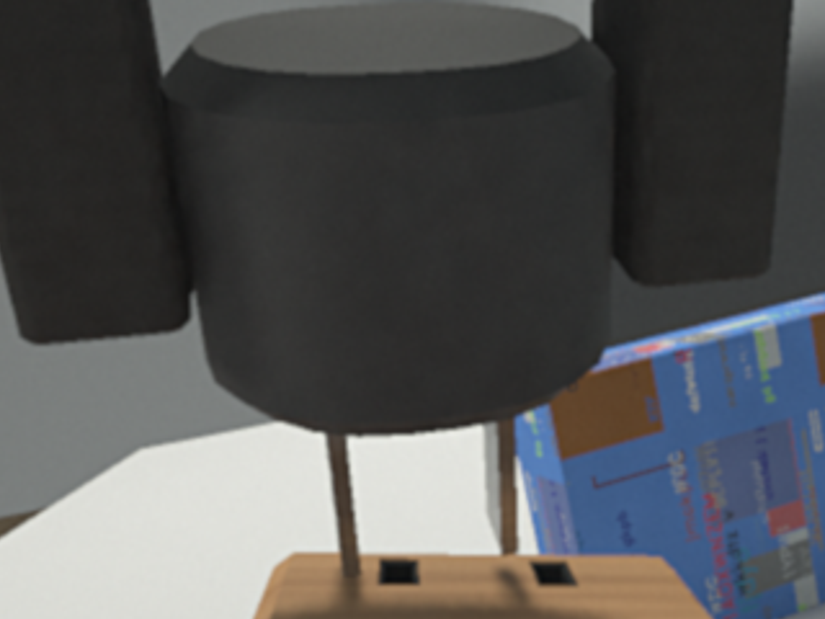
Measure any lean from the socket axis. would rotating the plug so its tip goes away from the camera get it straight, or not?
no

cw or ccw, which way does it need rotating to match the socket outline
cw

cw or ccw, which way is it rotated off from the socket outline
ccw

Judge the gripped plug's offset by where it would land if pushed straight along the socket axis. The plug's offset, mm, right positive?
-4 mm

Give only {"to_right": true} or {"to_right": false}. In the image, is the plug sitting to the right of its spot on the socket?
{"to_right": false}

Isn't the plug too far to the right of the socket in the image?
No

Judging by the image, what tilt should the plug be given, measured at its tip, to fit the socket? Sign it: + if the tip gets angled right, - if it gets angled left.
-4°
